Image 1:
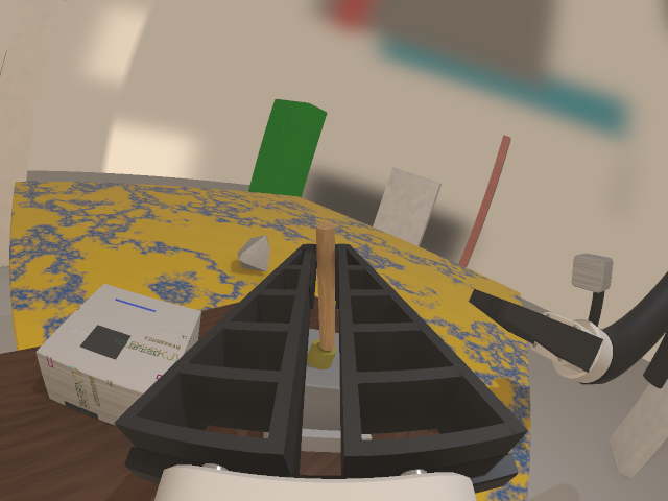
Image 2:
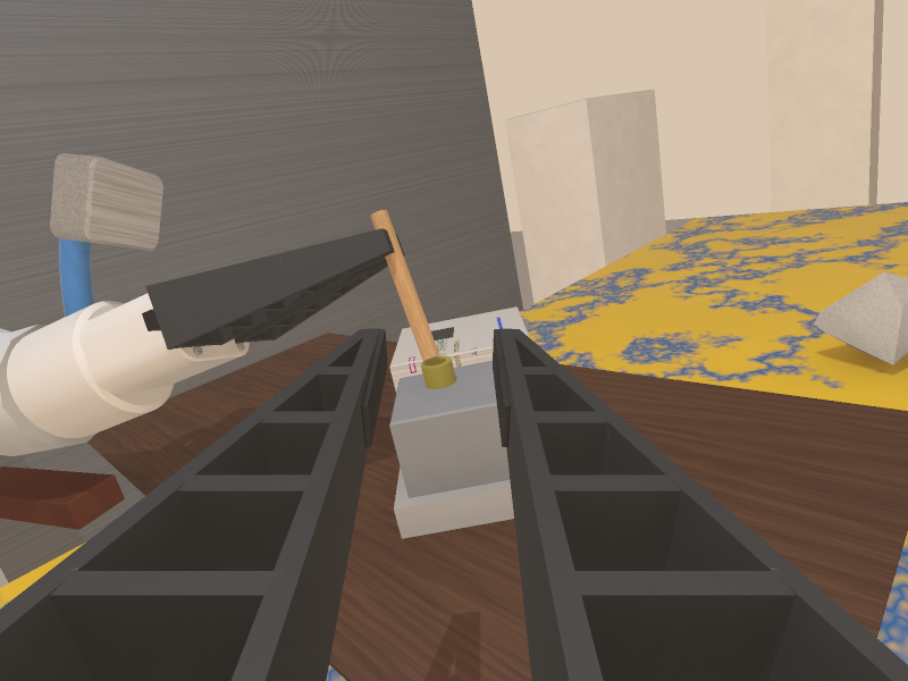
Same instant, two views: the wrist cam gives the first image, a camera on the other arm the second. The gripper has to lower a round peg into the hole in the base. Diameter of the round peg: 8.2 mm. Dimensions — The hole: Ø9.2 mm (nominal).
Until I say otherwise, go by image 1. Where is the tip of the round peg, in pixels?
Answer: x=327, y=345
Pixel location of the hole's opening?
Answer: x=324, y=347
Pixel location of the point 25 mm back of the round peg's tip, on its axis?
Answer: x=326, y=311
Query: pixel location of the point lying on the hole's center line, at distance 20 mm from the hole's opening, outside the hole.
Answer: x=334, y=317
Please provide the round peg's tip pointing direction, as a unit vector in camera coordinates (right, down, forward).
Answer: [0.00, 0.88, 0.48]
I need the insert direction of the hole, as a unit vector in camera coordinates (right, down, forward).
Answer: [-0.29, 0.92, 0.26]
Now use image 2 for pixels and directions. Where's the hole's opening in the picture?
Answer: x=436, y=361
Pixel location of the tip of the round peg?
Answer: x=431, y=358
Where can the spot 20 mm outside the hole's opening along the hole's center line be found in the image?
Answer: x=427, y=321
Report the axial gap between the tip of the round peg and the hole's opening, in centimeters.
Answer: 0.26
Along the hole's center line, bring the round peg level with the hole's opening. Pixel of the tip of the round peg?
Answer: x=432, y=363
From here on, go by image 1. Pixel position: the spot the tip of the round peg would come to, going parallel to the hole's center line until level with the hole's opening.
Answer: x=326, y=349
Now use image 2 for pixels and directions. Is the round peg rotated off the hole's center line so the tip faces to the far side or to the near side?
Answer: Near side
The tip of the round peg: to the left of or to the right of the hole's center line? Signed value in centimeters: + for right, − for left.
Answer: -0.18
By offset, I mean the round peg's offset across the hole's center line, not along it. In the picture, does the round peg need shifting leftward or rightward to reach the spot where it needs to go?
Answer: It needs shifting rightward.
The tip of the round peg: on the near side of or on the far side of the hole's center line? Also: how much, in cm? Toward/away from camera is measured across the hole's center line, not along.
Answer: 0.07 cm to the near side
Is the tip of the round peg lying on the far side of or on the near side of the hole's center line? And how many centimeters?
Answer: 0.07 cm to the near side
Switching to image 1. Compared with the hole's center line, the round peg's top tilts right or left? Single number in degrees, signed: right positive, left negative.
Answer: -14
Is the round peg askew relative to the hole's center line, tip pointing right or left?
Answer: Right
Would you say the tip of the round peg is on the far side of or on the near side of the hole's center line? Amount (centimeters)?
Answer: 0.14 cm to the near side
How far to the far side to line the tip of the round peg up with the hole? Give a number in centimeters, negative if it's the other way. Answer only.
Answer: 0.14
